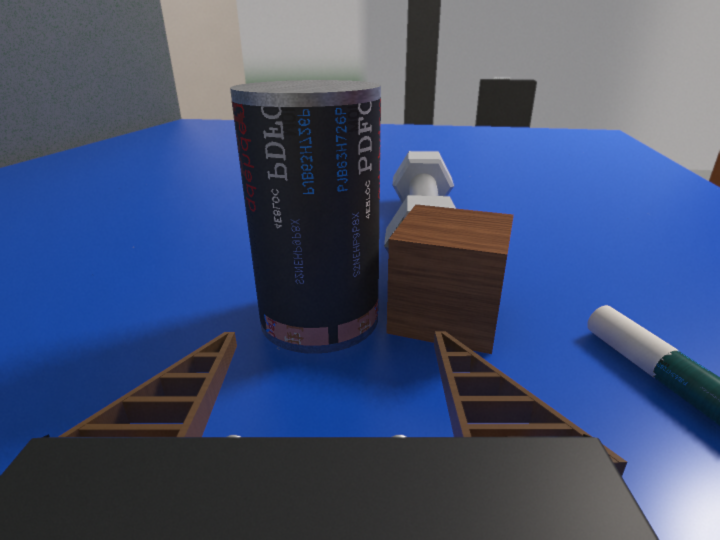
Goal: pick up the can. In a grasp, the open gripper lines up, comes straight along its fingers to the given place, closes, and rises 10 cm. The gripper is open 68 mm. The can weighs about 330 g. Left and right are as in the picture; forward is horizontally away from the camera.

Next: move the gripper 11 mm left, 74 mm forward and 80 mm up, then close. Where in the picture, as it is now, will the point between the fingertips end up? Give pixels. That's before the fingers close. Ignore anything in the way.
(311, 71)

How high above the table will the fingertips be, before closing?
128 mm

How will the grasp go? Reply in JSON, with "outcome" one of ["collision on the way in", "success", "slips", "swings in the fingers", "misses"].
{"outcome": "misses"}

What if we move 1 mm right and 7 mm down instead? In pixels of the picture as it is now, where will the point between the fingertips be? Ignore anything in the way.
(339, 355)

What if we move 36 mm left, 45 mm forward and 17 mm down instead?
(261, 310)

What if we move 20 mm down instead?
(336, 383)
